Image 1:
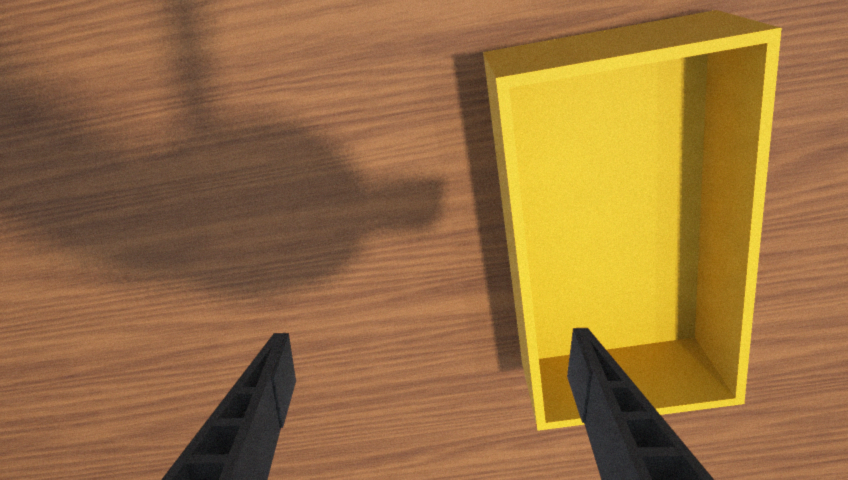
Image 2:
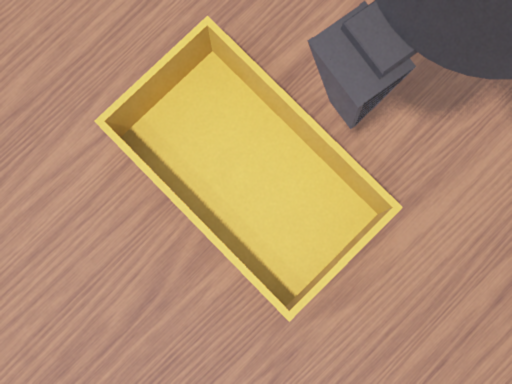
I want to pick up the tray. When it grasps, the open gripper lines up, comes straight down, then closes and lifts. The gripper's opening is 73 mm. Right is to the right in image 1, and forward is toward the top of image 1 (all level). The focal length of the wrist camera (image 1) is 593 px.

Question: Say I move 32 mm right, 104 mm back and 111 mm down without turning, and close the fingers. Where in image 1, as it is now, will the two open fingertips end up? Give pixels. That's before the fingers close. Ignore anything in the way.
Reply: (419, 379) and (562, 377)

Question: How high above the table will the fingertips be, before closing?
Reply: 13 mm

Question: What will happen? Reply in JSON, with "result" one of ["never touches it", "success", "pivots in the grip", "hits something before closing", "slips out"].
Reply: {"result": "hits something before closing"}

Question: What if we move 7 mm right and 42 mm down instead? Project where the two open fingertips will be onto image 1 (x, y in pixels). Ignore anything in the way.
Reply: (338, 275) and (561, 271)
